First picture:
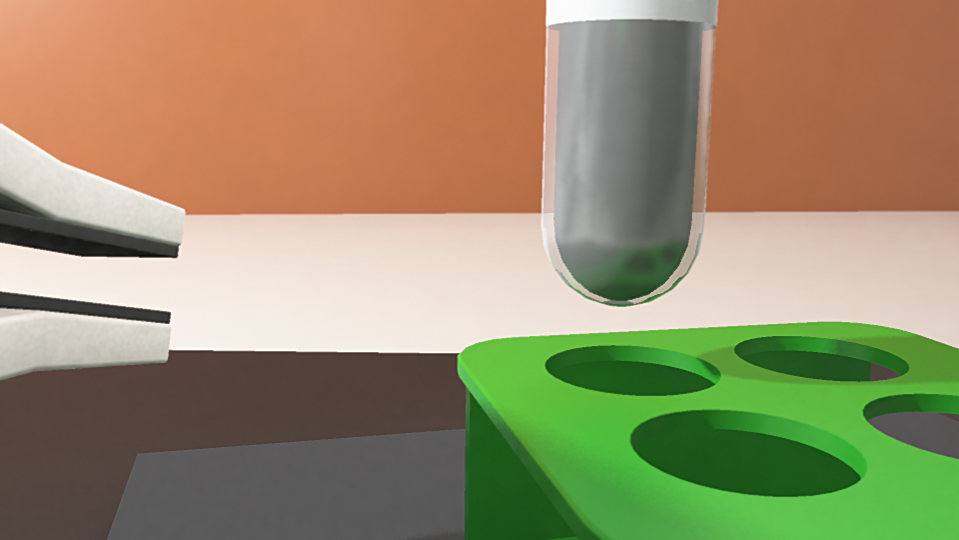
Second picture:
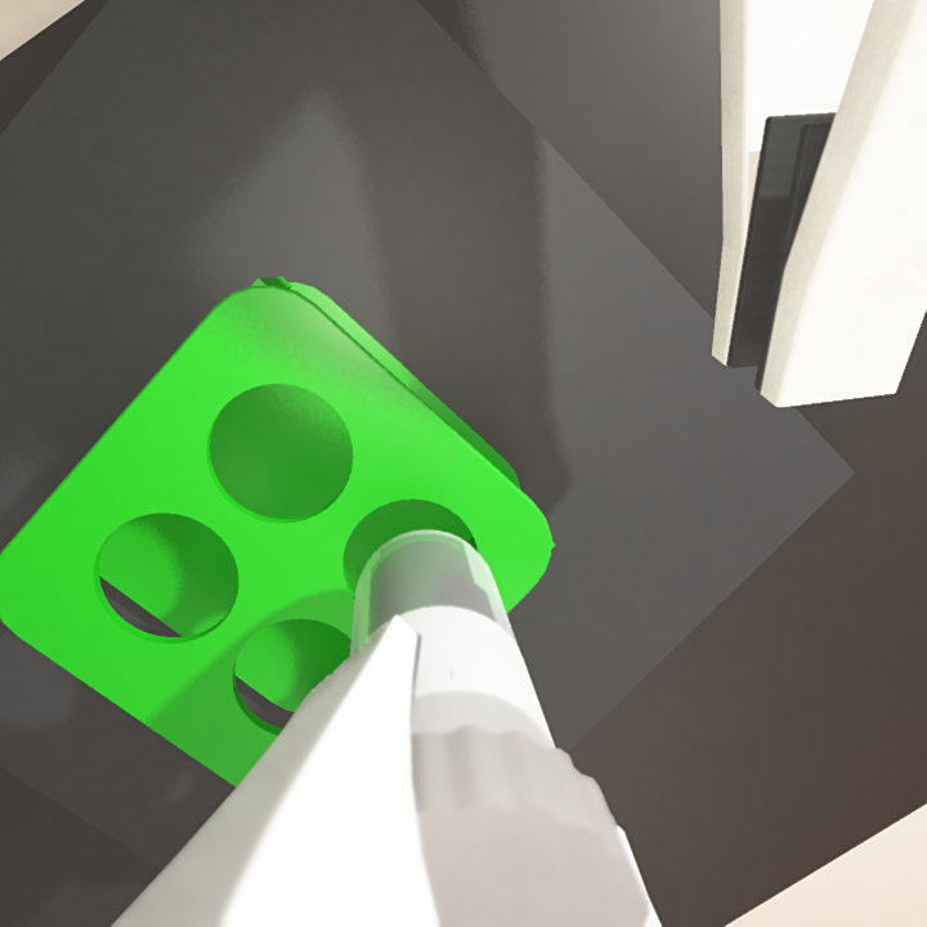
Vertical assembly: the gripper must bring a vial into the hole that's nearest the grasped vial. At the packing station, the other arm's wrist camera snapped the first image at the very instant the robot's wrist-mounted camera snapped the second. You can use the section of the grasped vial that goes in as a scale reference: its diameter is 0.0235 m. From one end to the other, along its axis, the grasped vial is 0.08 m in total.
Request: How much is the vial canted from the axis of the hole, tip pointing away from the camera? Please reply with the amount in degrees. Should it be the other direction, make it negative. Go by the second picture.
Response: 0
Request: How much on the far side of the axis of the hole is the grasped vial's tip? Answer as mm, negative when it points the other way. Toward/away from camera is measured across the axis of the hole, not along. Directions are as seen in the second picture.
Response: -1.9
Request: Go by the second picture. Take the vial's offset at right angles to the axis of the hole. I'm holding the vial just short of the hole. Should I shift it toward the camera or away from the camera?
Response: I should shift it away from the camera.
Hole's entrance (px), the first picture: [631, 368]
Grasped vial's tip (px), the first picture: [618, 303]
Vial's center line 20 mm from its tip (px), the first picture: [624, 168]
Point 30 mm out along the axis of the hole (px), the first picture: [640, 170]
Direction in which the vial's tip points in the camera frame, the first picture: [-0.02, 0.98, 0.18]
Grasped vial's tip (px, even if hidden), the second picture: [422, 574]
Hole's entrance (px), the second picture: [411, 564]
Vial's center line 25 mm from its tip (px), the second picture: [431, 638]
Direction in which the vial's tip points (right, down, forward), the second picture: [-0.10, -0.24, 0.97]
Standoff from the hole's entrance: 10.2 mm
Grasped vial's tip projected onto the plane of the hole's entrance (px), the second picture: [420, 553]
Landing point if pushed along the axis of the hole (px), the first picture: [615, 369]
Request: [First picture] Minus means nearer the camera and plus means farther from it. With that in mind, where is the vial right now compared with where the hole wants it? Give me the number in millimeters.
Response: -1.3 mm
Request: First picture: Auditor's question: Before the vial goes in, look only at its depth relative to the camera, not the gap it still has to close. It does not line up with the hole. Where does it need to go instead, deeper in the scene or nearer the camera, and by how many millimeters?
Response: Deeper in the scene, 1.3 mm
